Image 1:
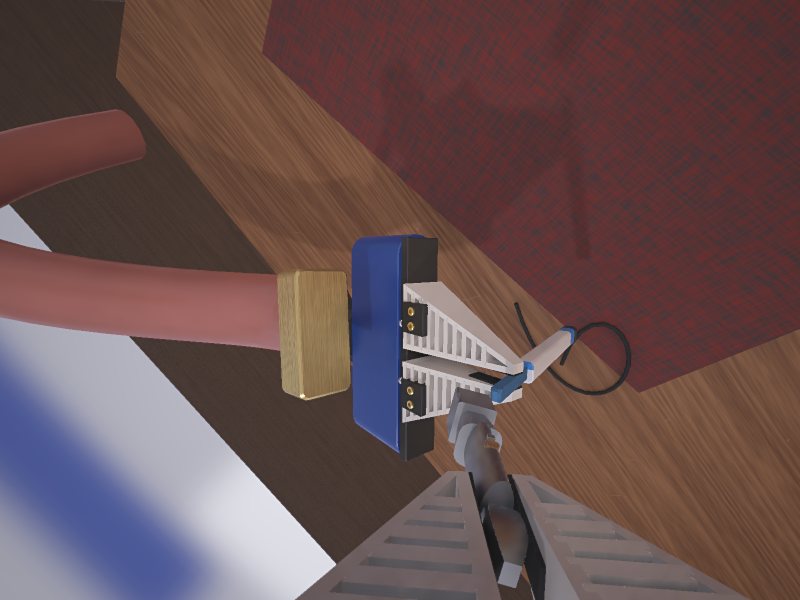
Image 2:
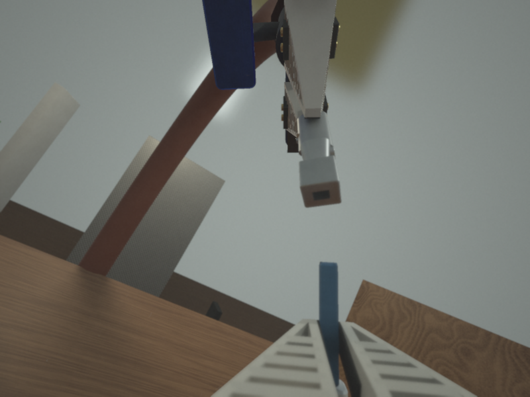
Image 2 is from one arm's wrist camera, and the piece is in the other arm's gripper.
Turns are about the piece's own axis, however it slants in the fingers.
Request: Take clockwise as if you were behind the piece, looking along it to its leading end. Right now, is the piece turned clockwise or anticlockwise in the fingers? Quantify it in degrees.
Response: clockwise, 13°

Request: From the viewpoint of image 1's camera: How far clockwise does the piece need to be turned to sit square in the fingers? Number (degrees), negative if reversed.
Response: -13
